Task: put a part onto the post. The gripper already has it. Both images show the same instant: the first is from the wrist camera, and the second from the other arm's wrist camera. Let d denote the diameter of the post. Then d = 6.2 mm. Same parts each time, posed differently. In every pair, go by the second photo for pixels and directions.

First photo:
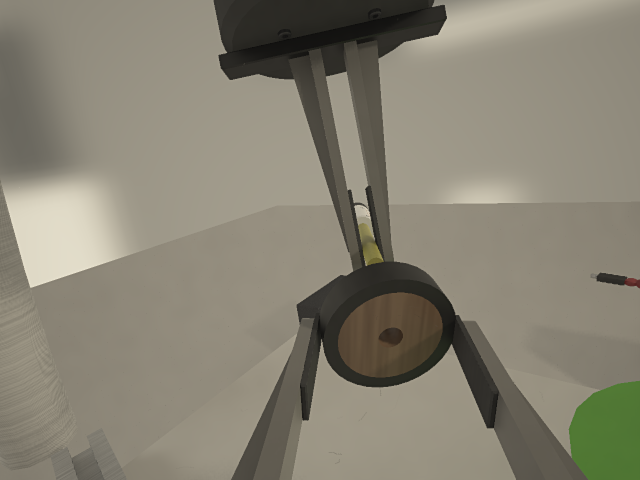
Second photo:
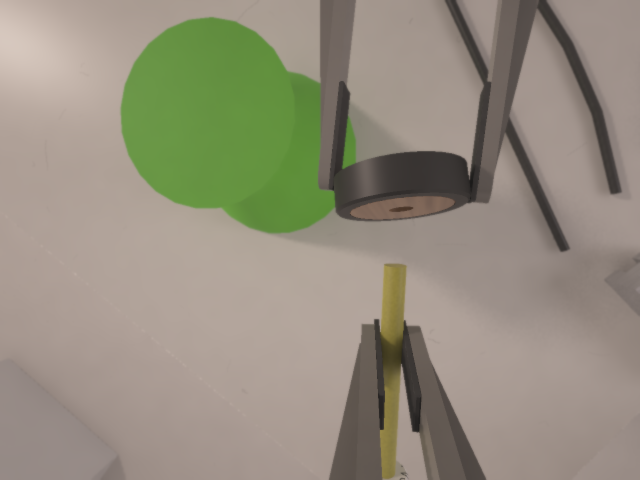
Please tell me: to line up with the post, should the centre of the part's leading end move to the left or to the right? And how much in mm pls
Left, 0.8 mm
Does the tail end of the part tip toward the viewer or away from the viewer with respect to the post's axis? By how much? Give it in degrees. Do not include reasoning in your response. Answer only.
Away, 13 deg
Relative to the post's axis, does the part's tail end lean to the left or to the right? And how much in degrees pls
Left, 8 deg
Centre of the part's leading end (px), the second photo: (401, 209)
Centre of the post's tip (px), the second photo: (395, 265)

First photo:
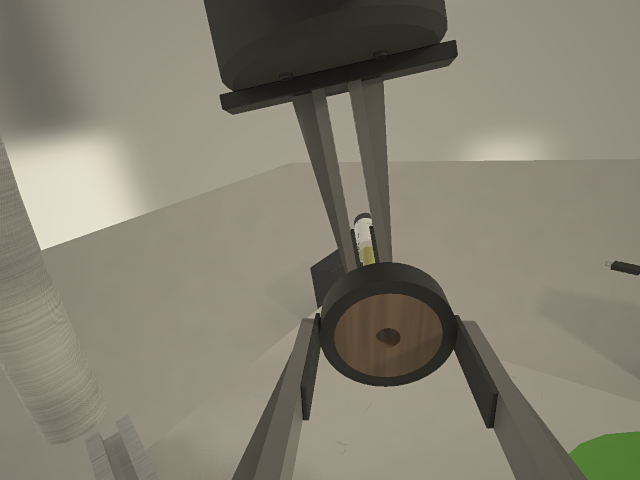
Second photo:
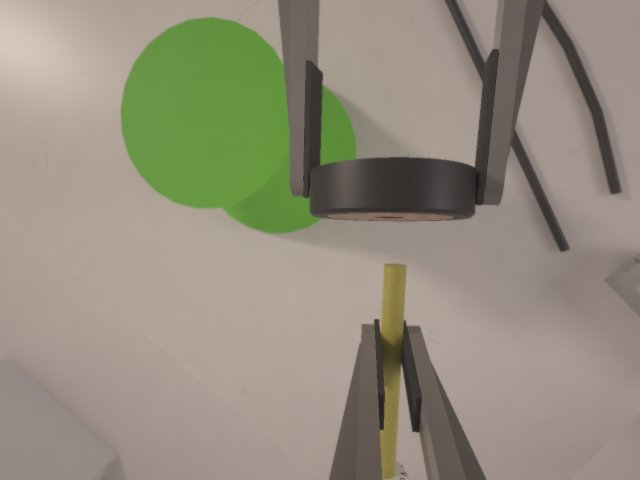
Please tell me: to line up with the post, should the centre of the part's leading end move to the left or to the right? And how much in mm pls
Right, 2.3 mm
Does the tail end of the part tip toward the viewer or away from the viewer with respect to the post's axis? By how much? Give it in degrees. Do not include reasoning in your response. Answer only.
Away, 6 deg
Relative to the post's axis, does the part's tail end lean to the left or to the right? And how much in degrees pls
Left, 2 deg
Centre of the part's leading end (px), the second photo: (388, 217)
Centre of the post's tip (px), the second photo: (395, 265)
